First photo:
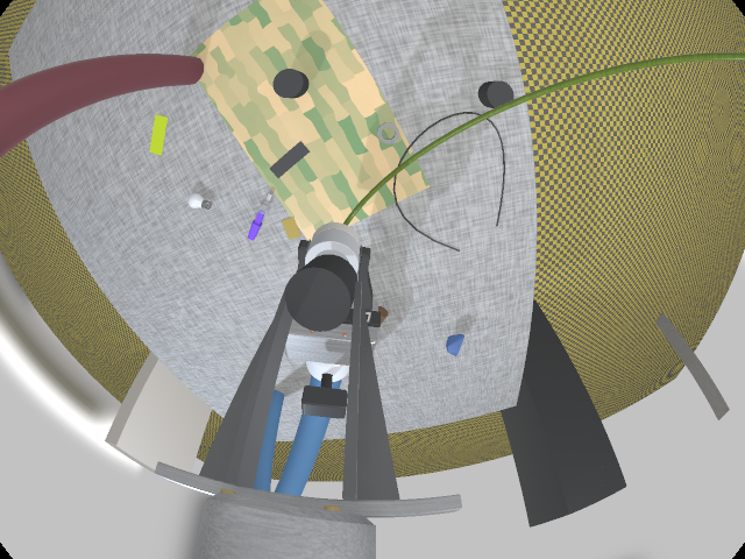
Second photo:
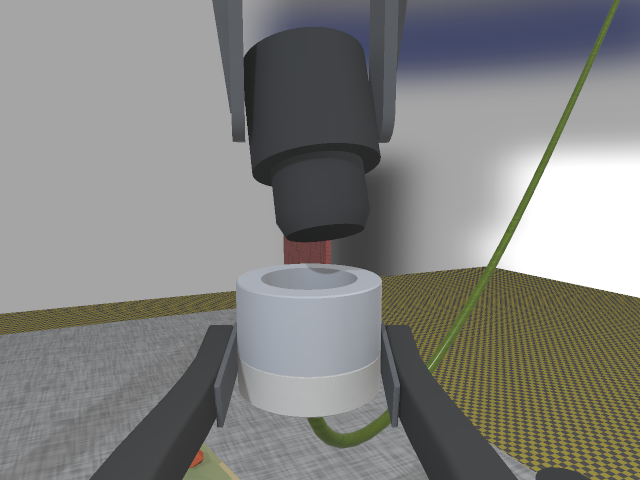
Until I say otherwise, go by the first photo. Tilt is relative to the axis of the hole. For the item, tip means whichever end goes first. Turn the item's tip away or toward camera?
toward
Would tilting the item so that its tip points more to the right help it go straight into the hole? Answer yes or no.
no
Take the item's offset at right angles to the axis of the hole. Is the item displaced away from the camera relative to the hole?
No
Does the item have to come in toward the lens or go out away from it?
out
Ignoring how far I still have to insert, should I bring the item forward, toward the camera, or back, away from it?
I should bring it back.
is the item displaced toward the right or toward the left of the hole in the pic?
toward the right
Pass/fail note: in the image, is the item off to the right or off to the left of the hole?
Off to the right
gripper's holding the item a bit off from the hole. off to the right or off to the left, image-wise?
to the right
